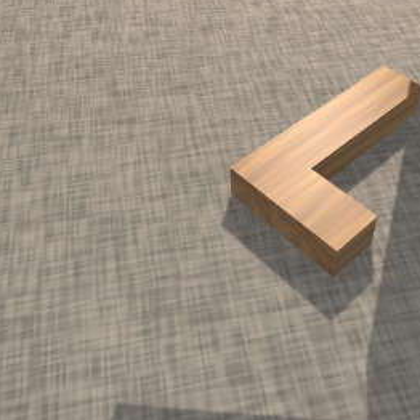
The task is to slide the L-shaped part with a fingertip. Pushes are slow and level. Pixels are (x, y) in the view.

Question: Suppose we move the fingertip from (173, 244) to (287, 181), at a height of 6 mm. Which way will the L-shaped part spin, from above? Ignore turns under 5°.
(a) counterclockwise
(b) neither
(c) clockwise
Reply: b
